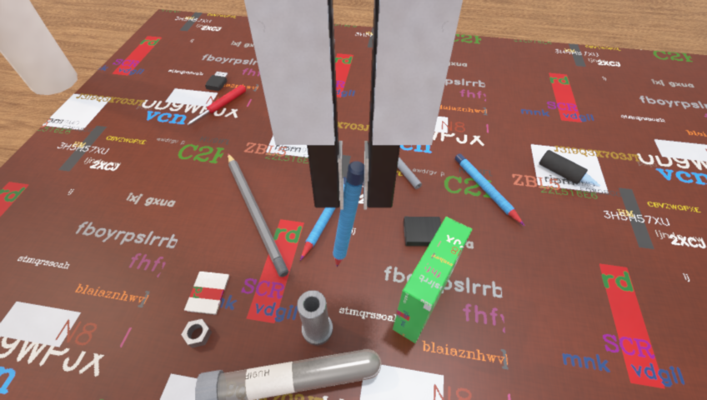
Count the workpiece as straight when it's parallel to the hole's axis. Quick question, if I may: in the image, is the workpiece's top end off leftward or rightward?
It is off 7° rightward.
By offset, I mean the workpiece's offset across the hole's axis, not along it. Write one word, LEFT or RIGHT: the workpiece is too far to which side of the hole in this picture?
RIGHT
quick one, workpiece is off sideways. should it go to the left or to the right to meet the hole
to the left
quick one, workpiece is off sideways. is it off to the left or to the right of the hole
to the right
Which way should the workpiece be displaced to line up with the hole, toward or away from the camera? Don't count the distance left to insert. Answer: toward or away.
toward
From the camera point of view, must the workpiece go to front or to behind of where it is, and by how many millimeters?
To front, 16.9 mm
